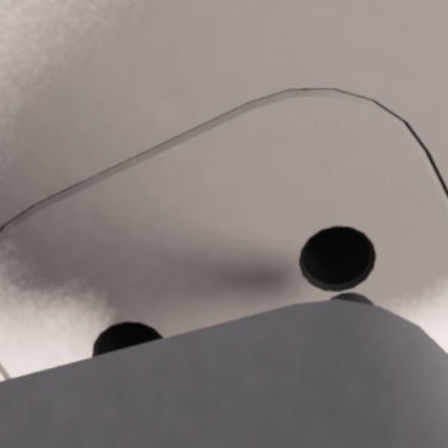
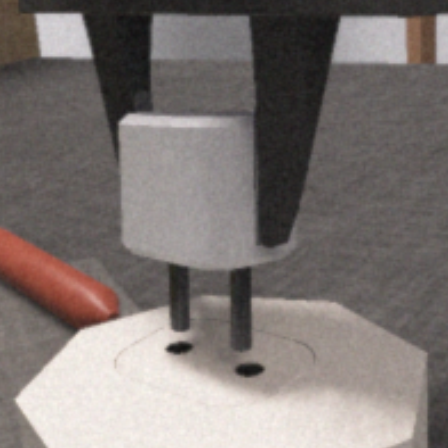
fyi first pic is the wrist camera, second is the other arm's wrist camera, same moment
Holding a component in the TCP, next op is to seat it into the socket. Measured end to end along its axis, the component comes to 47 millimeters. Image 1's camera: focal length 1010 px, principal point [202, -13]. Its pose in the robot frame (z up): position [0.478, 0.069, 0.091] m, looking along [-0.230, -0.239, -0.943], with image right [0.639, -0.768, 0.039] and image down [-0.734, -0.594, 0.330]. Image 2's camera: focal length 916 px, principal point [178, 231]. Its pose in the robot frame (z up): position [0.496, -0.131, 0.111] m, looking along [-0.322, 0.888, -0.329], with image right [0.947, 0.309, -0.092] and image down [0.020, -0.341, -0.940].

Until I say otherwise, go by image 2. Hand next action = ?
Tilt the component's tail end 4 degrees left and 9 degrees to the near side, pivoting on its tip. Roll it 8 degrees counterclockwise, as seen from its tail end. Then push it straight in.
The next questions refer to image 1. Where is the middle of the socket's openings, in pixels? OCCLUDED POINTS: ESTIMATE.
[232, 306]
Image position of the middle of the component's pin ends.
[231, 345]
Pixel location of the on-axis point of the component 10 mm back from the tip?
[223, 427]
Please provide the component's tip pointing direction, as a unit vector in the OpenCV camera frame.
[0.08, -0.21, 0.97]
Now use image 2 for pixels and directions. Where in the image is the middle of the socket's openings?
[213, 358]
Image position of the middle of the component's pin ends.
[209, 339]
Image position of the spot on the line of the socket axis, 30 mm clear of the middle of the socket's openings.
[201, 223]
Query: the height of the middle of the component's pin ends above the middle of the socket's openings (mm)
4 mm
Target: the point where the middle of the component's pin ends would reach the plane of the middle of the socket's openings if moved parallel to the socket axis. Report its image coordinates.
[211, 358]
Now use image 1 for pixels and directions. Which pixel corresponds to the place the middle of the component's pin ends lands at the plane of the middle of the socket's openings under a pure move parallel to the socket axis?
[228, 310]
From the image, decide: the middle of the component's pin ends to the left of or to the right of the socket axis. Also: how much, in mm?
0 mm
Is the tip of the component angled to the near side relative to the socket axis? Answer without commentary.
no
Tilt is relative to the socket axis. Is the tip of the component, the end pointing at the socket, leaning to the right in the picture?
Yes
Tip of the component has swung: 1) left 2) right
2
